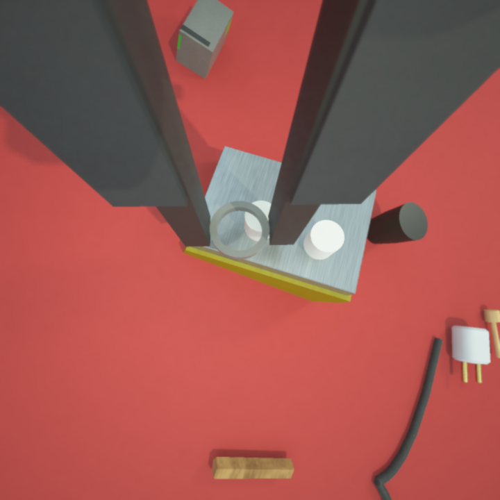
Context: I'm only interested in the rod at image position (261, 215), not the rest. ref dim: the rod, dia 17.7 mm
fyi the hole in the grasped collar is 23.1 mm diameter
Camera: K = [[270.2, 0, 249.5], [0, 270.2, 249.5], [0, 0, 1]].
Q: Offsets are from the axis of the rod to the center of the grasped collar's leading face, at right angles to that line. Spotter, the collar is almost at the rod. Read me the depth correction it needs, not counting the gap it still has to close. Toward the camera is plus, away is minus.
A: -10 mm
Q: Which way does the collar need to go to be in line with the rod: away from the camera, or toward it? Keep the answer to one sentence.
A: It needs to go away from the camera.
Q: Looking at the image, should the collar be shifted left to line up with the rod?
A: No
